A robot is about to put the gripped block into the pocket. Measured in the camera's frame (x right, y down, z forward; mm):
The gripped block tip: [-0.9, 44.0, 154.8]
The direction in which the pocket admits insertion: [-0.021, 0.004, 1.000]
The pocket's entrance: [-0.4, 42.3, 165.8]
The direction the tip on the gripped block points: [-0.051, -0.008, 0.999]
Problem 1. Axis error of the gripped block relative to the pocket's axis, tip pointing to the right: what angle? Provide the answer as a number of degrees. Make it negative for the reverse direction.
-2
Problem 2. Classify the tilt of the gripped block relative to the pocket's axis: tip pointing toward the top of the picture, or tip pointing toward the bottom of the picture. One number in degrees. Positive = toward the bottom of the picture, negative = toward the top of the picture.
-1
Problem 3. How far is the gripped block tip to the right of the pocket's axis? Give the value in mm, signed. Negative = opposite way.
-1
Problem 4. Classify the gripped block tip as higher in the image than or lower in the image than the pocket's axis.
lower
